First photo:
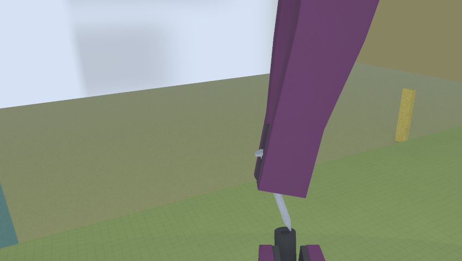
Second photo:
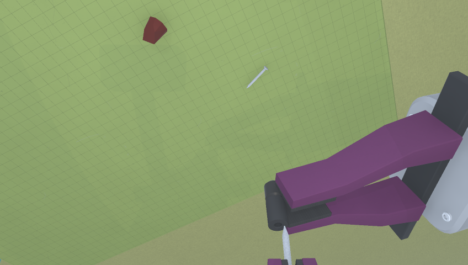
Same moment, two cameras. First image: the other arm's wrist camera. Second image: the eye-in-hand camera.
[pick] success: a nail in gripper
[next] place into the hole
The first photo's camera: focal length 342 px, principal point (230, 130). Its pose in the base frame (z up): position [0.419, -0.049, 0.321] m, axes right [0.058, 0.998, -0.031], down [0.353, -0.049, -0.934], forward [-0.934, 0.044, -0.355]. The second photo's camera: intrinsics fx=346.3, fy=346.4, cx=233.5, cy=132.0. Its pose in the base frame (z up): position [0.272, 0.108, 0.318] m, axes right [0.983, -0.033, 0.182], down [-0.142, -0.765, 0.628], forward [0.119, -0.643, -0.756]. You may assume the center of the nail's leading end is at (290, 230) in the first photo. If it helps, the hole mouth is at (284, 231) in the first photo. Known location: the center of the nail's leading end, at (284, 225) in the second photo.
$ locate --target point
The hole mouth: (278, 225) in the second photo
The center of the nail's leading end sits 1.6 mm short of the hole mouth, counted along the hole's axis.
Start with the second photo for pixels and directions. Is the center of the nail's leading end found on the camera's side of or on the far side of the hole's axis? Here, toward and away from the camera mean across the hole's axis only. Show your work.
The second photo: tip at (284, 225), hole at (278, 225)
The first photo: tip at (290, 230), hole at (284, 231)
Let g be the gap along the axis, d the offset away from the second photo's camera, and s the offset to the right in the second photo
s ≈ 2.7 mm
In the second photo it looks 0.5 mm out along the axis: 0.83 g + 0.56 d - 0.01 s = 0.5
In the first photo it looks 2.3 mm across the axis (right is positive): -0.95 d + 0.32 s = 2.3
Solving: g = 1.7 mm, d = -1.5 mm
Final answer: Camera's side
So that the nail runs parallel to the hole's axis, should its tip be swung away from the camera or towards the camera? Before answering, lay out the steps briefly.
If it were straight, the nail would be seen about 56° from end-on
It's seen about 73° from end-on
Its rear end leans 73 - 56 = 17° away from the camera, so its tip points towards the camera
Final answer: Away
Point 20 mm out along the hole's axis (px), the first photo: (283, 185)
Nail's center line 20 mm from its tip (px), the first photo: (275, 186)
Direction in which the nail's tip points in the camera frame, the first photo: [0.34, 0.92, 0.19]
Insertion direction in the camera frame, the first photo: [0.05, 0.98, 0.19]
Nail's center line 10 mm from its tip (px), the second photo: (286, 249)
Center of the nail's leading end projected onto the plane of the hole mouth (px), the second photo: (284, 222)
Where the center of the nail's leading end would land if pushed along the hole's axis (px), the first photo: (290, 234)
